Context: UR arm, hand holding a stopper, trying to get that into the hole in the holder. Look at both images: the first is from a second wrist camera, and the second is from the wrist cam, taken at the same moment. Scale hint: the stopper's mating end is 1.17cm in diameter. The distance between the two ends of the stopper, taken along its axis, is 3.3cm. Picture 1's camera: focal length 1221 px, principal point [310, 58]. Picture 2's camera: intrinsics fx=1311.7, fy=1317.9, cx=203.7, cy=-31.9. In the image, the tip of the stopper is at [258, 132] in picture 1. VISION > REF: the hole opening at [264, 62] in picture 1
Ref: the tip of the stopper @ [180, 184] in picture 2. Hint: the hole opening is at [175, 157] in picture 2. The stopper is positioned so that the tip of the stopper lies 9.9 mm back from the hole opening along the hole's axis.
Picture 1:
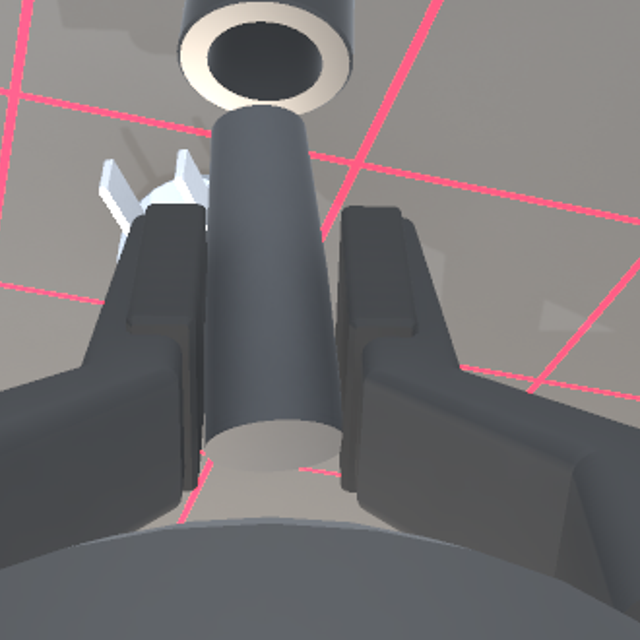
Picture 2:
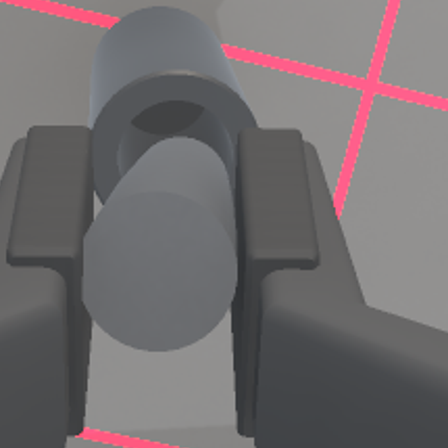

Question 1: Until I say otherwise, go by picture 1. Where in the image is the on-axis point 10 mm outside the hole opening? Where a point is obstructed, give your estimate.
[258, 133]
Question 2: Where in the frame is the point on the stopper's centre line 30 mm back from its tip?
[273, 412]
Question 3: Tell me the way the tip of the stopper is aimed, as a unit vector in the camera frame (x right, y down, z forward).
[-0.07, -0.79, 0.61]
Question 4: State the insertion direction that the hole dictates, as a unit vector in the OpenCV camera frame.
[0.04, -0.73, 0.69]
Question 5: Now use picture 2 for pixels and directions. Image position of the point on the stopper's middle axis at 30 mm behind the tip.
[159, 261]
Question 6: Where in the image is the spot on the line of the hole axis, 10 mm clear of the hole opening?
[180, 184]
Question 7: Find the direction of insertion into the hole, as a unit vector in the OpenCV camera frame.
[-0.07, -0.13, 0.99]
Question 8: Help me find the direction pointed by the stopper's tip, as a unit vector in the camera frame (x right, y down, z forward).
[0.04, -0.04, 1.00]
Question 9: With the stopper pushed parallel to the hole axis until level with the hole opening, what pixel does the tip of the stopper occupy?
[175, 157]
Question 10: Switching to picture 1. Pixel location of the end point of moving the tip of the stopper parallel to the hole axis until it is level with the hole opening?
[264, 62]
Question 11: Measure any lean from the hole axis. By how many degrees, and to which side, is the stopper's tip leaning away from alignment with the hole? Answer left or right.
7 degrees, left
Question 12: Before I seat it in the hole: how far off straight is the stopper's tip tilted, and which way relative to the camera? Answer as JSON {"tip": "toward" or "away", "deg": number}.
{"tip": "toward", "deg": 5}
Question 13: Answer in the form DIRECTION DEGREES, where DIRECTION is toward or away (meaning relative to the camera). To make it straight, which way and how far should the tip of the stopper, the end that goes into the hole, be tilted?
away 5
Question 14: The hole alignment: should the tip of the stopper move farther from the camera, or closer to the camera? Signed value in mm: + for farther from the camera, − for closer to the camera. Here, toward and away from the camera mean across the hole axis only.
+0.1
